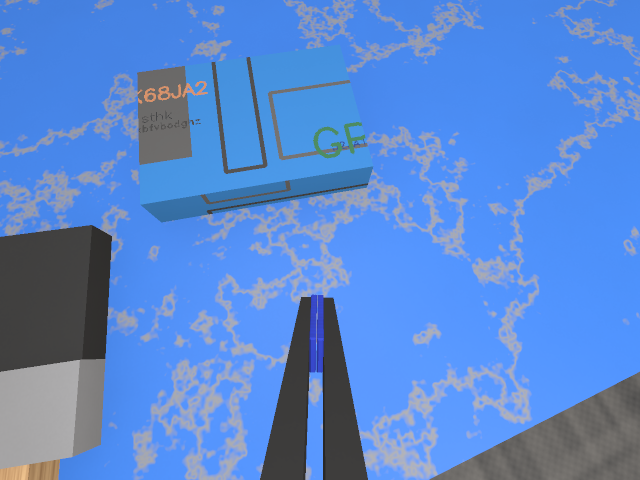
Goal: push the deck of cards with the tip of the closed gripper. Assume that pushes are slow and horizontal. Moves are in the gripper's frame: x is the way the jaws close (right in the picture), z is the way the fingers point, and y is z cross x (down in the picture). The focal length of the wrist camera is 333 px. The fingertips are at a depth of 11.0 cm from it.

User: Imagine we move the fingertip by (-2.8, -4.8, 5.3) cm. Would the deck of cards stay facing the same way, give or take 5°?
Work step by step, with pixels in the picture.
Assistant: The push goes from (317, 310) to (250, 126).
In the picture, it goes mostly up.
The center of mass is at (253, 130).
The push's line passes through the center of mass.
Pushing up, through the center of mass, slides it with almost no turn.
Answer: Yes

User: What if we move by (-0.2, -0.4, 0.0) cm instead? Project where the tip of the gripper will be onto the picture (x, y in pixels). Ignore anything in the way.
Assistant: (312, 300)
